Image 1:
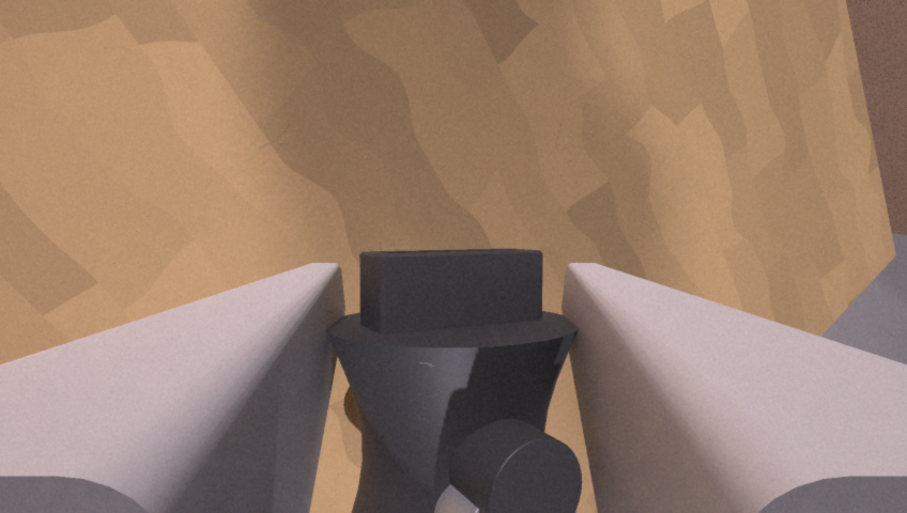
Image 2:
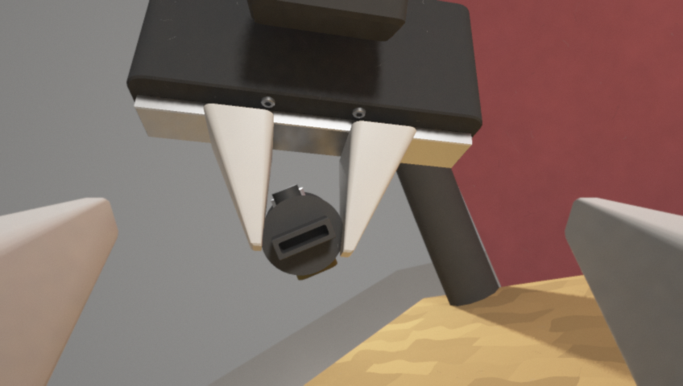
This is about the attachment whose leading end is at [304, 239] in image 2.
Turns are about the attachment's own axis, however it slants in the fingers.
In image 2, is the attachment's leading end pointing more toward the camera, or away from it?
toward

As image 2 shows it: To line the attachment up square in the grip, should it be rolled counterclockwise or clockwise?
clockwise
